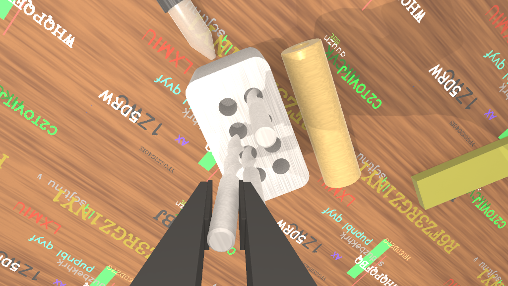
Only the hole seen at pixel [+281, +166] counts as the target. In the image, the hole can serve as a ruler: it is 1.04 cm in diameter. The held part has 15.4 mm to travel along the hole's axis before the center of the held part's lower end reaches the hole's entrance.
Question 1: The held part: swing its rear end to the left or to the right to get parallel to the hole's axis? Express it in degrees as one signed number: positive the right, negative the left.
5

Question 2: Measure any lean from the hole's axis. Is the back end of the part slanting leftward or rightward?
It slants leftward.

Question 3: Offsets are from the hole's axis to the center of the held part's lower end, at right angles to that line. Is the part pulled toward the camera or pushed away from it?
pulled

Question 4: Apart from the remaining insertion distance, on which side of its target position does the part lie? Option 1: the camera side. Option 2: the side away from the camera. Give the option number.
1

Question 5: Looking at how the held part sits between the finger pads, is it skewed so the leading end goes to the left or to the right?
right

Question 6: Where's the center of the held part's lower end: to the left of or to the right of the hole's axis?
left

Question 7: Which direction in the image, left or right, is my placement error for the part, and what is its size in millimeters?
Left, 21 mm

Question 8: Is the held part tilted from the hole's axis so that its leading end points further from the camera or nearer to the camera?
further

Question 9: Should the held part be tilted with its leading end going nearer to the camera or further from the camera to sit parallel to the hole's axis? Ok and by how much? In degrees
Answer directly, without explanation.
nearer, 2°
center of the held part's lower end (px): (237, 141)
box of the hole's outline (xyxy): [272, 158, 289, 174]
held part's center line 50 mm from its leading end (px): (230, 184)
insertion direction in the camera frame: [-0.07, -0.35, 0.93]
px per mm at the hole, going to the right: 1.7
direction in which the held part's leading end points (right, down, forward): [0.01, -0.34, 0.94]
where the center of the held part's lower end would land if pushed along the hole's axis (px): (236, 132)
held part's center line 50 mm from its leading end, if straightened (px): (240, 185)
